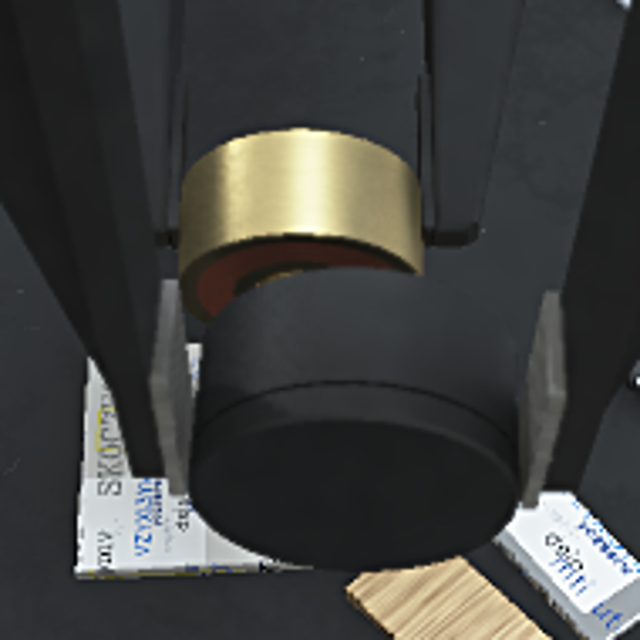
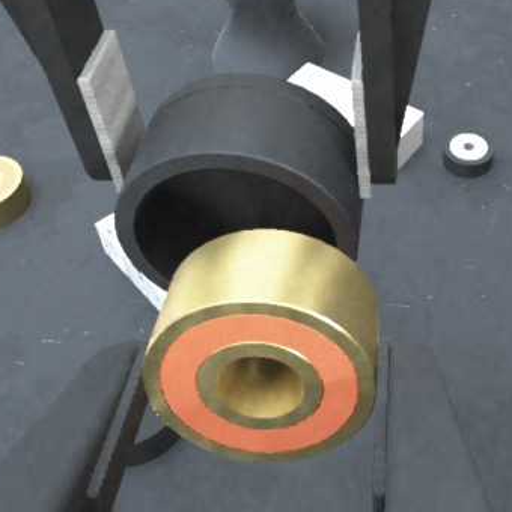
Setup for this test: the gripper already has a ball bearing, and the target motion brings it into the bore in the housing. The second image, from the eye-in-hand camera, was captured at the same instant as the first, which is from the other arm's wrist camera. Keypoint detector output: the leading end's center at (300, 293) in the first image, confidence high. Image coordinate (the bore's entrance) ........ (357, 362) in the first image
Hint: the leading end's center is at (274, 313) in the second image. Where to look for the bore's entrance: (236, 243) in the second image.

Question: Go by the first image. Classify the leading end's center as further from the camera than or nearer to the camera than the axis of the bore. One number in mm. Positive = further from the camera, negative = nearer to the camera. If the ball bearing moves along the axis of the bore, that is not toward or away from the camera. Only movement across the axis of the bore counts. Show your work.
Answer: The first image: leading end at (300, 293), bore at (357, 362)
The second image: leading end at (274, 313), bore at (236, 243)
Let g be the gap along the axis, d the offset away from the first image's camera, and s the offset to the right in the first image
s ≈ -9.3 mm
In the first image it looks 10.4 mm out along the axis: 0.83 g - 0.55 d - 0.01 s = 10.4
In the second image it looks 10.8 mm out along the axis: 0.76 g + 0.61 d + 0.22 s = 10.8
Solving: g = 14.4 mm, d = 3.1 mm
Final answer: 3.1
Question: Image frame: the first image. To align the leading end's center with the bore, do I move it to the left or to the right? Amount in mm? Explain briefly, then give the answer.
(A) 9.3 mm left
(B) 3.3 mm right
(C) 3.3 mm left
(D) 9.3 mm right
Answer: Leading end at (300, 293), bore at (357, 362)
Gap along the axis ≈ 14.4 mm
Pushed straight in, it lands at (295, 370)
Its miss has a component of 61.6 px to the left
Scale that way ≈ 6.62 px/mm
Offset = 61.6 / 6.62 = 9.3 mm
Final answer: D
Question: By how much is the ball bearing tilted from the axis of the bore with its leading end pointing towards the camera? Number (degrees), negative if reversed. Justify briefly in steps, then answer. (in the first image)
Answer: Leading end at (300, 293)
10 mm back along its center line: (300, 237)
If it were straight, that would be at (303, 242)
The difference has a component of 6.3 px nearer to the camera
At about 3.92 px/mm, that's 6.3 / 3.92 = 1.6 mm
Its back end leans asin(1.6 / 10) = 9° that way, so its leading end points further from the camera
Final answer: -9
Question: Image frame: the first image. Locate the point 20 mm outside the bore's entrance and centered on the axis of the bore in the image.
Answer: (361, 255)
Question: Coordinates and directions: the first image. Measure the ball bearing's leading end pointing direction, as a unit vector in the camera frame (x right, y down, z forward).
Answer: [-0.01, 0.94, -0.34]
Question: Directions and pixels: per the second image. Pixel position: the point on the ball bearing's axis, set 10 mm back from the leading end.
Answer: (266, 354)
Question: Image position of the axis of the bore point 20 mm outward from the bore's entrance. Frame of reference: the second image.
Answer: (214, 328)
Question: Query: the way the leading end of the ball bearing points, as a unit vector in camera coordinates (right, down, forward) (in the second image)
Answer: [0.01, -0.53, 0.85]
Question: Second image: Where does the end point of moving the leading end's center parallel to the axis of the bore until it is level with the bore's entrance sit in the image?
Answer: (285, 253)
